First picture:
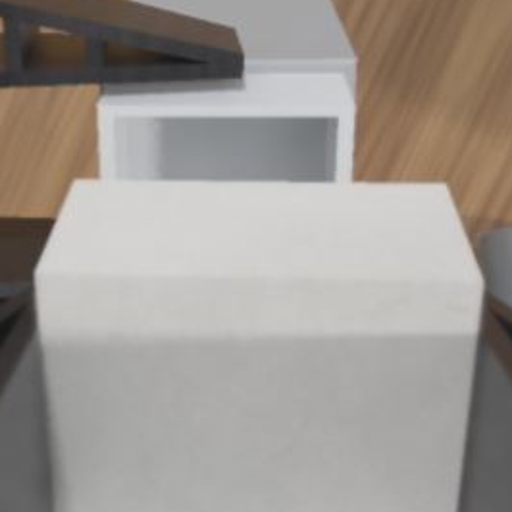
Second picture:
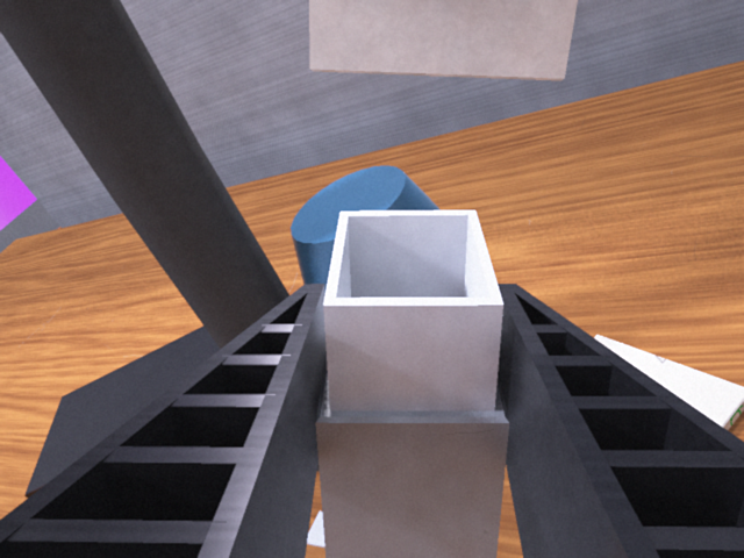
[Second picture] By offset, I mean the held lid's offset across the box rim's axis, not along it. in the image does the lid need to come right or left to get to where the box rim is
left
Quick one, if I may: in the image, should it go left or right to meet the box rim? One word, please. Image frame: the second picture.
left
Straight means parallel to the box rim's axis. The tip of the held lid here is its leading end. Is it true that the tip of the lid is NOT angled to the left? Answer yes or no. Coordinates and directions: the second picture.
no
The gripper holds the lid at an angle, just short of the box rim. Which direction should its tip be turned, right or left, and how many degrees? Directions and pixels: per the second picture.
Right, 3 degrees
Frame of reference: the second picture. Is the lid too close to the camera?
No.
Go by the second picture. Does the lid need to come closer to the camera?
Yes.
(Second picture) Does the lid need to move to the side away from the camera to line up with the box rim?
No
